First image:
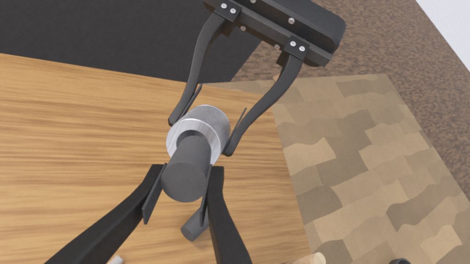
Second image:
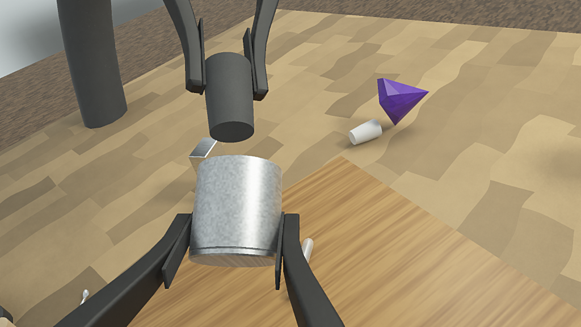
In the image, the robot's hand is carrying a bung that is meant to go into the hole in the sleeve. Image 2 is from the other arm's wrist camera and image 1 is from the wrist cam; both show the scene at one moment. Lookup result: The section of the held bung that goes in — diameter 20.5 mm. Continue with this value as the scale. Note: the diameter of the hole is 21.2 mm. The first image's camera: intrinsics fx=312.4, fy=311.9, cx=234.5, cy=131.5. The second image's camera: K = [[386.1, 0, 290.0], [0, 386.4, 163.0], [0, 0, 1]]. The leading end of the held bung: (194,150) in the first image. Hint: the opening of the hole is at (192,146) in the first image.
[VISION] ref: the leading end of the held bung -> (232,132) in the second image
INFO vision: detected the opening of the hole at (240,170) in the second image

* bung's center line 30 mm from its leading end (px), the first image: (185,179)
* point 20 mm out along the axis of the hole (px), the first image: (182,159)
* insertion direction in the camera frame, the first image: [0.15, -0.32, 0.94]
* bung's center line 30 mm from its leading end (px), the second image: (227,73)
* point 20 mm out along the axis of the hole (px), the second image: (243,127)
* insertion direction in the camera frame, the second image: [-0.01, 0.93, -0.37]
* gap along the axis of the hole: 14.9 mm
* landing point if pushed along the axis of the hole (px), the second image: (229,165)
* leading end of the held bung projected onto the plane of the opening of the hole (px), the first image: (201,141)
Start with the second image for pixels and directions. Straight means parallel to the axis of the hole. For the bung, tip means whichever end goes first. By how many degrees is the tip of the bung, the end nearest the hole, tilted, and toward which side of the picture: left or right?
8° to the right
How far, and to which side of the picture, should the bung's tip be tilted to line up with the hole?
8° to the left
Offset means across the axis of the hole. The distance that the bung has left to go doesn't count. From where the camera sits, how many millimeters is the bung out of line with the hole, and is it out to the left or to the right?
4.5 mm, to the left
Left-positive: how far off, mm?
4.5 mm
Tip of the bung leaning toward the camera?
Yes
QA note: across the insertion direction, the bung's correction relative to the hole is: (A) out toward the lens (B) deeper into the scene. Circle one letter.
B
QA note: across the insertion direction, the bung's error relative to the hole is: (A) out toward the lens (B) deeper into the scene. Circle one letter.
A
